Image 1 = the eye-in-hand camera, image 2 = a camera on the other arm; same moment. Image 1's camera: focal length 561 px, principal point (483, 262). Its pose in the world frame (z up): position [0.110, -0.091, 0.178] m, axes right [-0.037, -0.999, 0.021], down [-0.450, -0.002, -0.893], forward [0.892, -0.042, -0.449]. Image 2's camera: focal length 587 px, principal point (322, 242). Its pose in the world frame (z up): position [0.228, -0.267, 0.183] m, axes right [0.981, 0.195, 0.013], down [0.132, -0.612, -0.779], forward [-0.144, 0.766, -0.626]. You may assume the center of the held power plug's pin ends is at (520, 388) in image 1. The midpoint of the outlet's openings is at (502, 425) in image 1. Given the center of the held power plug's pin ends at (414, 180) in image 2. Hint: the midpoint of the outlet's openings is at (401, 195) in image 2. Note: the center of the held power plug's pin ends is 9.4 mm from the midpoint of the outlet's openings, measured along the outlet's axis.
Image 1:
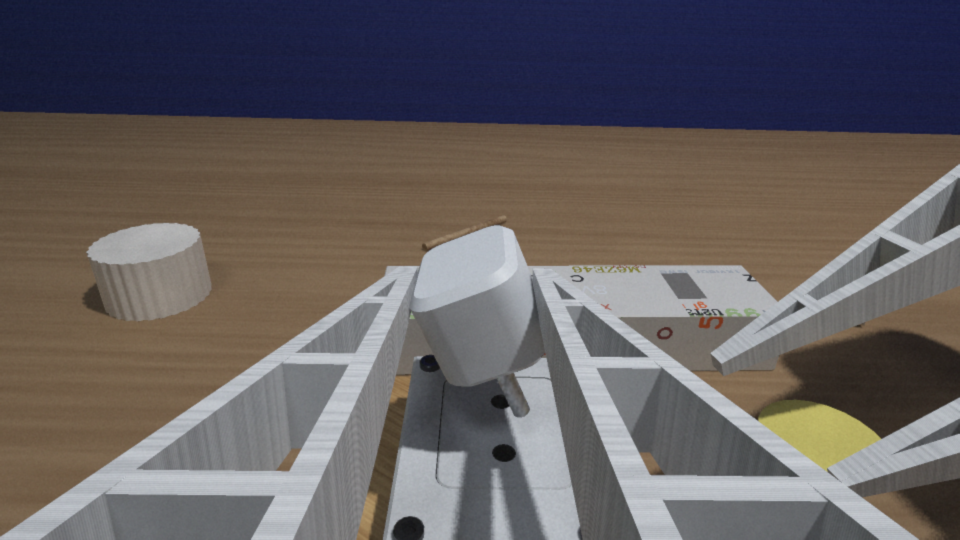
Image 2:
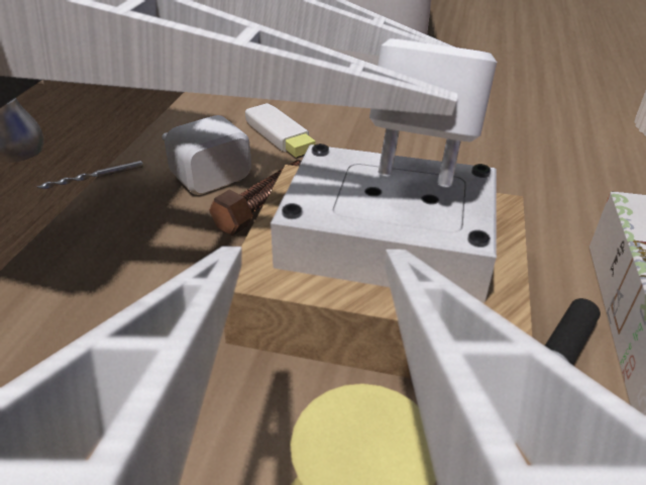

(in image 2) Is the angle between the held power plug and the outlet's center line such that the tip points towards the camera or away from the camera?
Towards
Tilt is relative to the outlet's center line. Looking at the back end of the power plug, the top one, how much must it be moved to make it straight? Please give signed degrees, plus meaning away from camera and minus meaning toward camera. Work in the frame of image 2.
-23°
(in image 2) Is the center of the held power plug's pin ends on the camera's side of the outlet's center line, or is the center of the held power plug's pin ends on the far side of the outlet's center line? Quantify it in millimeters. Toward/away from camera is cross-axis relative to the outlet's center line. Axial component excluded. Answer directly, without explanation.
Camera's side, 4.6 mm
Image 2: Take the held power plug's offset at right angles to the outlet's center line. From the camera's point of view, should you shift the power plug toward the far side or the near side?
The far side
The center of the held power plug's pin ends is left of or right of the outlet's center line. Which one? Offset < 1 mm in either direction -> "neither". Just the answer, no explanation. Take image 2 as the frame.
Right
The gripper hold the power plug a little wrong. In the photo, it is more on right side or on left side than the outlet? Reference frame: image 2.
Right side
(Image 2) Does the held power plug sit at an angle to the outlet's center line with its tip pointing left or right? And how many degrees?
Left, 4 degrees
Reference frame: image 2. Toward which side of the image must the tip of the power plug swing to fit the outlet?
Right
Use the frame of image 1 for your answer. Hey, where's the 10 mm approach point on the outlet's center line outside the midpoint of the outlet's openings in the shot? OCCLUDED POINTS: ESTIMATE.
(504, 396)
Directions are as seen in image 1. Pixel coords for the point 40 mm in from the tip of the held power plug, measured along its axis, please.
(461, 259)
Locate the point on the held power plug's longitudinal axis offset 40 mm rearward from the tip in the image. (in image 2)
(439, 48)
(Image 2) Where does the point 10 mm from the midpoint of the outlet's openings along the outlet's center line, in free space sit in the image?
(404, 169)
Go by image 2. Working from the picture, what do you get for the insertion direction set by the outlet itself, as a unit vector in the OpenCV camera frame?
[-0.01, 0.78, 0.63]
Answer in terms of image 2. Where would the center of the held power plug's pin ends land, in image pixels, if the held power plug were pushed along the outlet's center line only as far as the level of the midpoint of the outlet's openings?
(410, 204)
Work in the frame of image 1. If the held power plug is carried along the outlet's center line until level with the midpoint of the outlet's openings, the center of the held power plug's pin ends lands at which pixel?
(518, 416)
